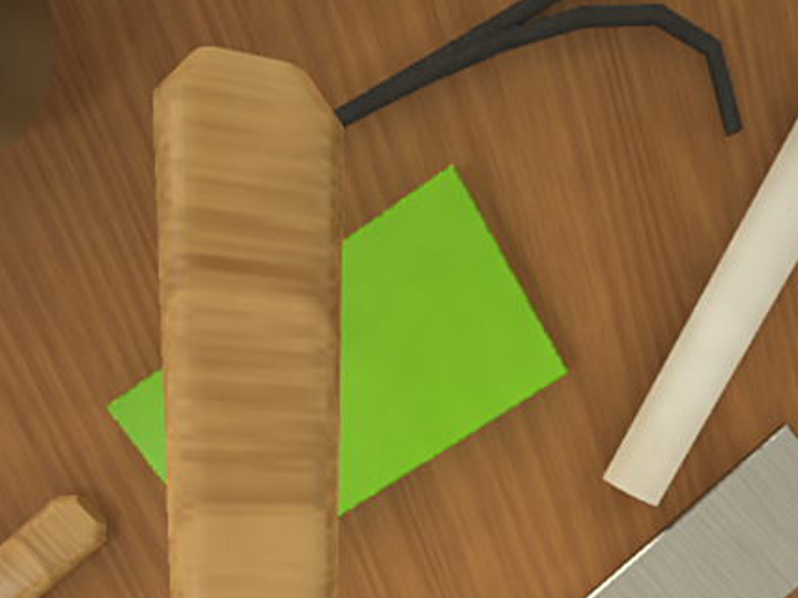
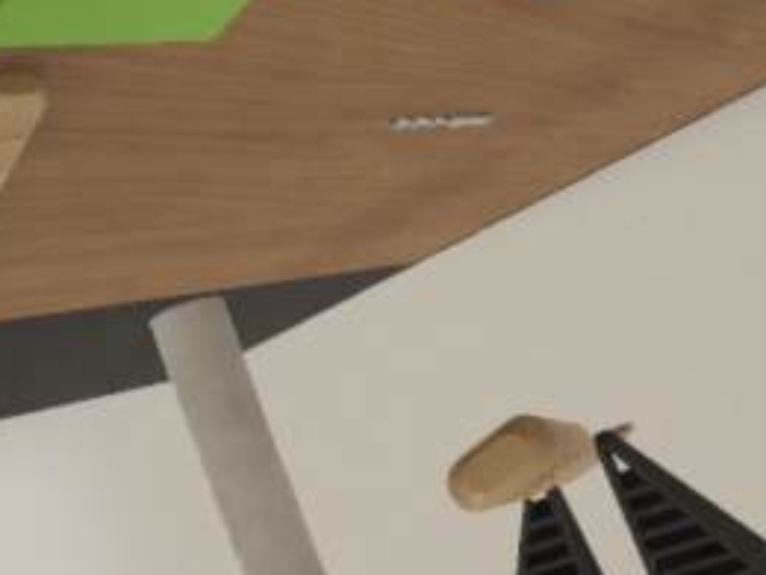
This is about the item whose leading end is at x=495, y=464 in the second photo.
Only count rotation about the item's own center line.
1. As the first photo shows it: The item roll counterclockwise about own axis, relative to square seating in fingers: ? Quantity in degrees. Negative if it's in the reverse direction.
-18
